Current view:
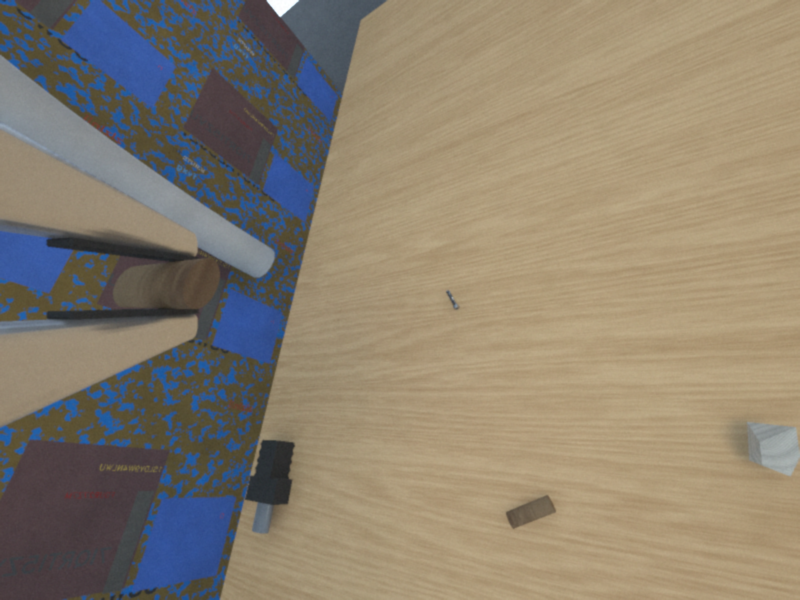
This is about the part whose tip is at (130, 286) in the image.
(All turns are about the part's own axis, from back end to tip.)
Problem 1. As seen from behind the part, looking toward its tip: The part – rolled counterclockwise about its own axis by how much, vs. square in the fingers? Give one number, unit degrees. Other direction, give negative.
-23

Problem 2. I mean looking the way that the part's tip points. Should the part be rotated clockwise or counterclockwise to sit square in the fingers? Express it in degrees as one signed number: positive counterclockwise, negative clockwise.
23
